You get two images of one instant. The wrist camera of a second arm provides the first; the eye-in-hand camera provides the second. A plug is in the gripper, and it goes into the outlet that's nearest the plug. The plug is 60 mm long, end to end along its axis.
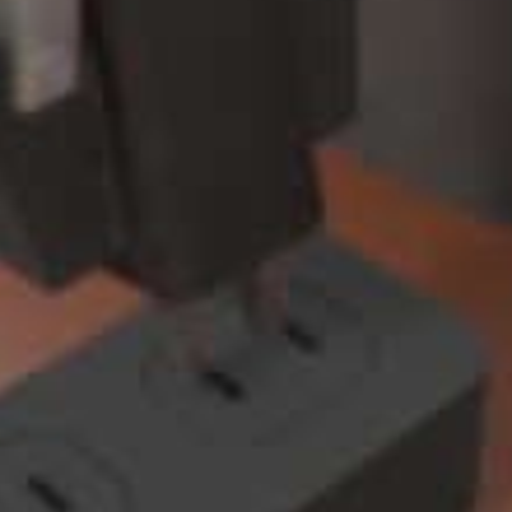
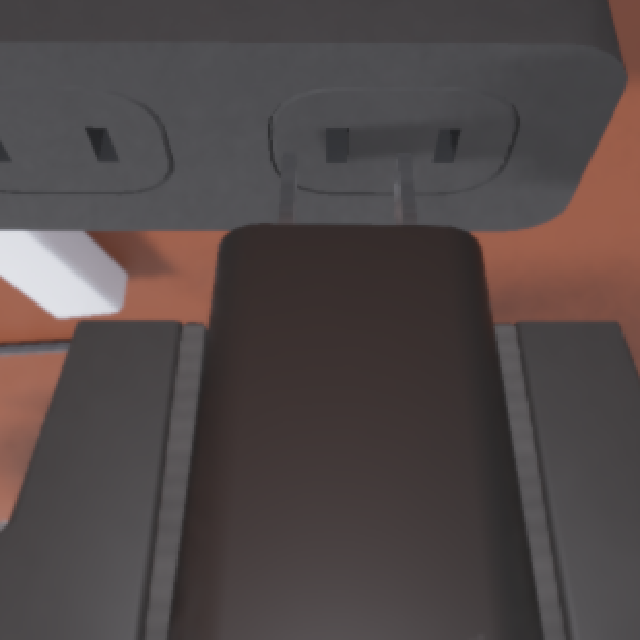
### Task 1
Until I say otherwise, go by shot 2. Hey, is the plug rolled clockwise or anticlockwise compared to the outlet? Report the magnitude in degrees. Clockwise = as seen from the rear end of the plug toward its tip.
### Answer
0.0°
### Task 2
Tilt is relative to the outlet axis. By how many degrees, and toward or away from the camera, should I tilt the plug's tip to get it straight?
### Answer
12.8 degrees, toward the camera.
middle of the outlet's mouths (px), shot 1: [261, 359]
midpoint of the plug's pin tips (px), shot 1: [227, 361]
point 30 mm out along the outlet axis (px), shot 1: [253, 169]
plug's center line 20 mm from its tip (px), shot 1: [194, 222]
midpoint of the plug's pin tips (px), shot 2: [346, 169]
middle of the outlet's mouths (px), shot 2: [391, 146]
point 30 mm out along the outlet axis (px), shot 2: [404, 408]
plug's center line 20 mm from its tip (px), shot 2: [347, 318]
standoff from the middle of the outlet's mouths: 3.2 mm
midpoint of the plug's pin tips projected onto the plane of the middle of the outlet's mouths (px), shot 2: [345, 145]
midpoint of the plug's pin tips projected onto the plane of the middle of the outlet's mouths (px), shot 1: [229, 379]
